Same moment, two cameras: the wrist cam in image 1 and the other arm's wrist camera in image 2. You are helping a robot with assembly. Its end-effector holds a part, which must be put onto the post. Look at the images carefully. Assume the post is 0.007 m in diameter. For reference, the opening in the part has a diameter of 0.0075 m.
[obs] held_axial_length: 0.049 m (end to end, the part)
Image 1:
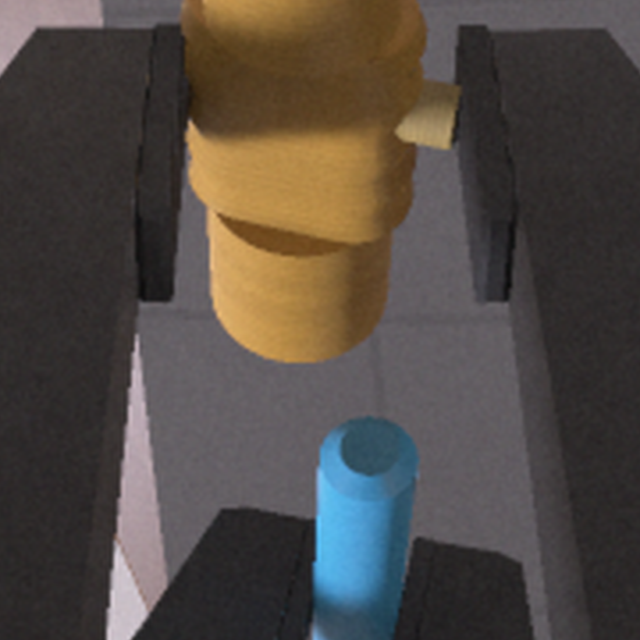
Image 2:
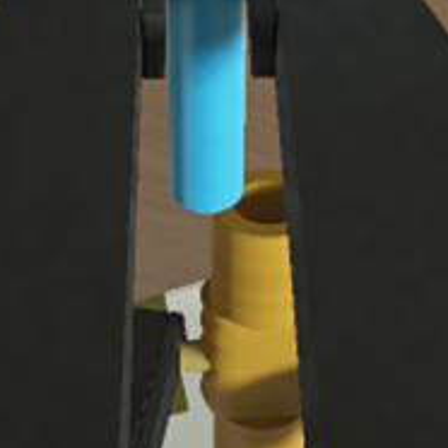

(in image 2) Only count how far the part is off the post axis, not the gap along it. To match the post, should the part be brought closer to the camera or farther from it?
Closer
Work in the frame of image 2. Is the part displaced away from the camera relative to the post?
Yes
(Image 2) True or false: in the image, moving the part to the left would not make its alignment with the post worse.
True
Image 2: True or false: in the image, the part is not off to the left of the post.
True
